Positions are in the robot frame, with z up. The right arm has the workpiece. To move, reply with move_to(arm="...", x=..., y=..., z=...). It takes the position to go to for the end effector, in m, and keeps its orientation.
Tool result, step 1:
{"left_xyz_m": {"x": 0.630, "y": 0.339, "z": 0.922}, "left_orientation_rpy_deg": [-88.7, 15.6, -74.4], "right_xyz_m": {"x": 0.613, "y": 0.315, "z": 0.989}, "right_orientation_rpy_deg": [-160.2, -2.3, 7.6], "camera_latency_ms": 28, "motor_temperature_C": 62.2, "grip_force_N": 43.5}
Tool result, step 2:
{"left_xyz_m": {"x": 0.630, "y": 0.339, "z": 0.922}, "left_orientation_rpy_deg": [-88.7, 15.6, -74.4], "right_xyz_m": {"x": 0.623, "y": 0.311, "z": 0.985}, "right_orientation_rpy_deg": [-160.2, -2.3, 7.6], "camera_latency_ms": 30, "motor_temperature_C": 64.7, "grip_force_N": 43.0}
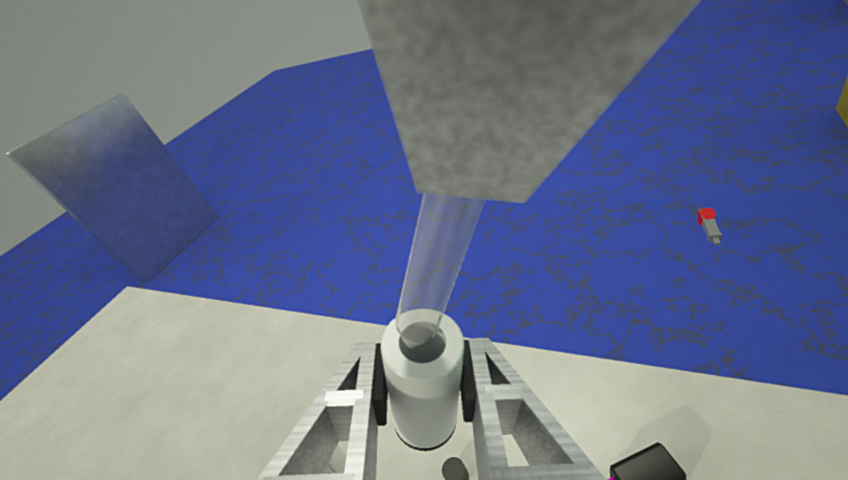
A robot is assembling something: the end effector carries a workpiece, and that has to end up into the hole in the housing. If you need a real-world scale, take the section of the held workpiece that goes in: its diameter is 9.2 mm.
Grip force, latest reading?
43.0 N
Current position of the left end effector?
{"x": 0.630, "y": 0.339, "z": 0.922}
